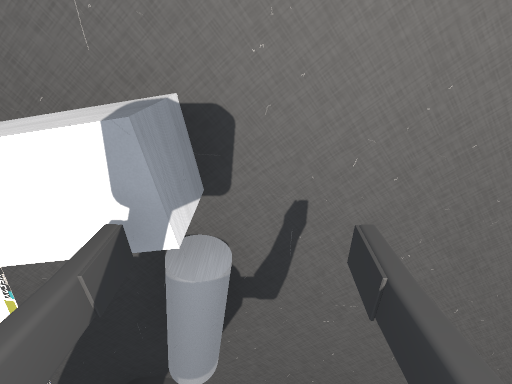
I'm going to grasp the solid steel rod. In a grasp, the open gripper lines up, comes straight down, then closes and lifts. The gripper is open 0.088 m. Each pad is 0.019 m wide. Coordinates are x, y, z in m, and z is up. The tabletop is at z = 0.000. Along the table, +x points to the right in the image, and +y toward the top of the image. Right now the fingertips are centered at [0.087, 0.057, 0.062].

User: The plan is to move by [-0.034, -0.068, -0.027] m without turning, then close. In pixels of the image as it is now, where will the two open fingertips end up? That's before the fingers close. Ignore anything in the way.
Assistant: [121, 298] and [262, 299]

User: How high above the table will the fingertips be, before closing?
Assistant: 0.035 m

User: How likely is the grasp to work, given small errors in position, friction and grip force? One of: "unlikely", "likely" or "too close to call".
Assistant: unlikely

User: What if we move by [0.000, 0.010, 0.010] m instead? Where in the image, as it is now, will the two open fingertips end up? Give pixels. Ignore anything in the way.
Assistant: [109, 239] and [364, 239]

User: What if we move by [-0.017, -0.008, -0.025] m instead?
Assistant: [122, 222] and [298, 222]

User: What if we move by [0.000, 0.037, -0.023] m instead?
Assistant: [132, 136] and [350, 134]

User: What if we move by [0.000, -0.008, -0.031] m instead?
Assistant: [159, 216] and [329, 216]
